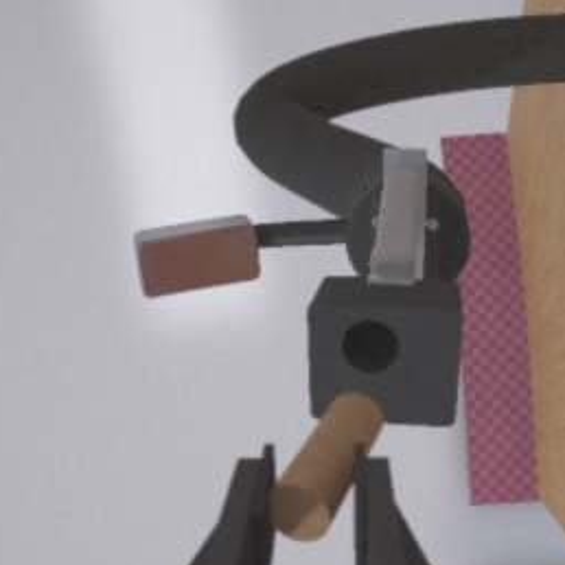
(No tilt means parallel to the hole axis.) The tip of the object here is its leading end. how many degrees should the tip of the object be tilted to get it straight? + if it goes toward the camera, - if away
-3°
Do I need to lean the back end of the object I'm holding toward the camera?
Yes.
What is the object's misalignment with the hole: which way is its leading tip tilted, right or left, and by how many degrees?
Right, 10 degrees
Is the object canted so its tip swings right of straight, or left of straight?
Right
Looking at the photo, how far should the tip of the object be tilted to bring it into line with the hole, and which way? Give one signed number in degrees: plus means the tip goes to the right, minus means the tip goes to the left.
-10°
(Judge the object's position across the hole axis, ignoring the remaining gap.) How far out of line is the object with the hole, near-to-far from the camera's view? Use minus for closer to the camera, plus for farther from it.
+8 mm
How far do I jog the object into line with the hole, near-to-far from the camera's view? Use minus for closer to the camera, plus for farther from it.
-8 mm
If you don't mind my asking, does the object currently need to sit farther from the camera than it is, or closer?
closer
